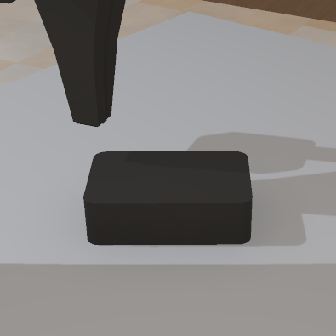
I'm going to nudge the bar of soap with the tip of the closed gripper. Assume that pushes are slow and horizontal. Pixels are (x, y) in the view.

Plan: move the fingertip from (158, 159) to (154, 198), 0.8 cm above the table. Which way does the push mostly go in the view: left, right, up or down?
down

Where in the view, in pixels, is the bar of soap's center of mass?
(170, 196)

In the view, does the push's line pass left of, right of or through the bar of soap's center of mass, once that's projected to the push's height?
Left of it

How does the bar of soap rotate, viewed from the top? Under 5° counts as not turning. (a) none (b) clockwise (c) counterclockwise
c
